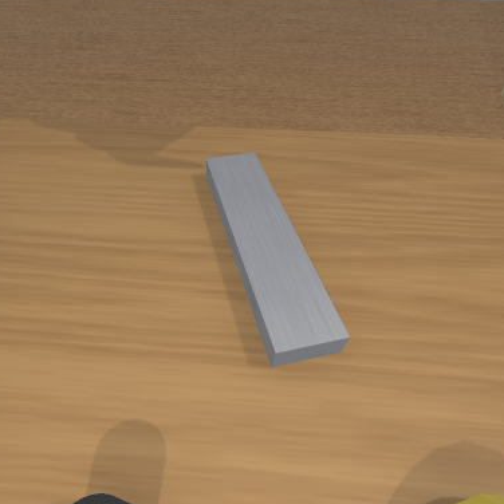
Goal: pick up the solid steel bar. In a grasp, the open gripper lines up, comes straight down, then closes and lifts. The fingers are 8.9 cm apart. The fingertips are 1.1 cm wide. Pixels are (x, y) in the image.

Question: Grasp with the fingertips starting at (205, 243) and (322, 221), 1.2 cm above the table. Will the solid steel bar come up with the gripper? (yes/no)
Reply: yes
